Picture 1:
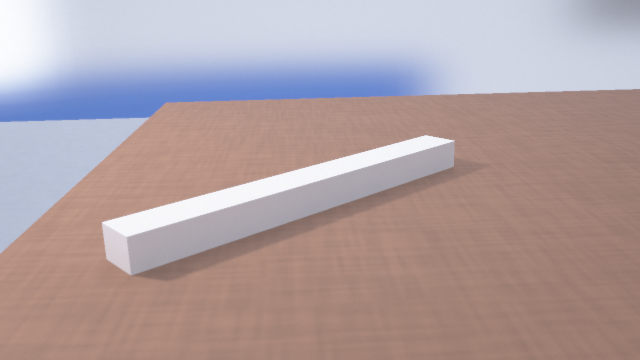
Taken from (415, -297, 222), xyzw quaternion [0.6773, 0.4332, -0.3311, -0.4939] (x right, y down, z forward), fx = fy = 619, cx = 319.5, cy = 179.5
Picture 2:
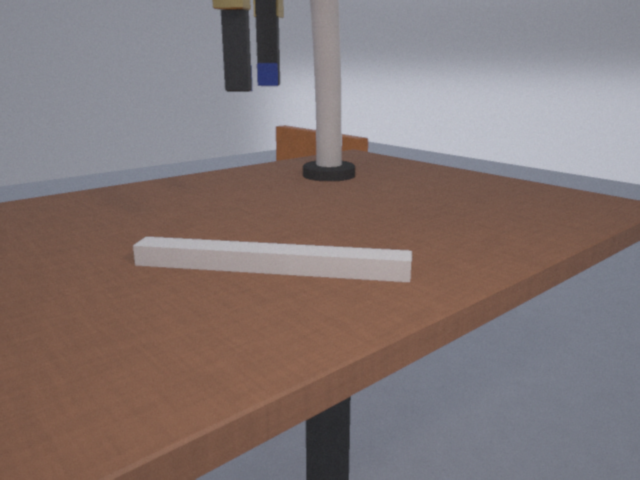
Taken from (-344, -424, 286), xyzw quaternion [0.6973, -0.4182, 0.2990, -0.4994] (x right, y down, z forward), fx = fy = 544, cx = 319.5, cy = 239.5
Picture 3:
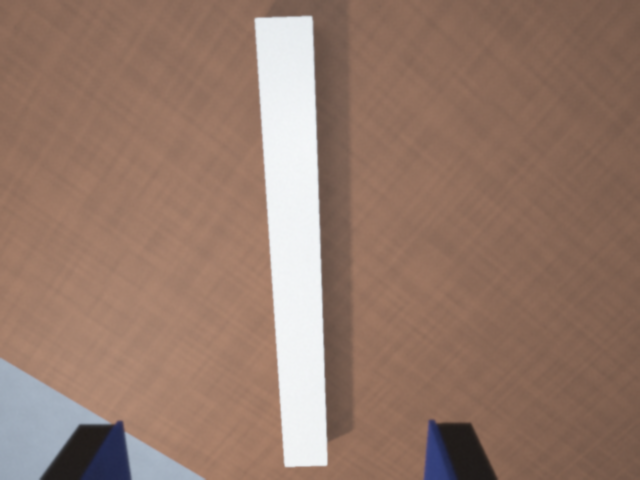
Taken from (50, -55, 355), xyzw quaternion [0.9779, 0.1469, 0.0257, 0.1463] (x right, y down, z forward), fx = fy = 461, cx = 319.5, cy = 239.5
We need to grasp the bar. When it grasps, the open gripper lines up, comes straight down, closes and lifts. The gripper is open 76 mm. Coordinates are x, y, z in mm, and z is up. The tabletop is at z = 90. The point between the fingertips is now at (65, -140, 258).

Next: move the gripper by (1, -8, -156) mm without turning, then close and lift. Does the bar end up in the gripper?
Yes.

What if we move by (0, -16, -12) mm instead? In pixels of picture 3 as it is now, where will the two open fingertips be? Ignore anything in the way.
(134, 465) and (397, 464)

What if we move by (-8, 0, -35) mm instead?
(147, 367) and (379, 367)

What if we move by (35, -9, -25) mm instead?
(263, 443) and (500, 442)
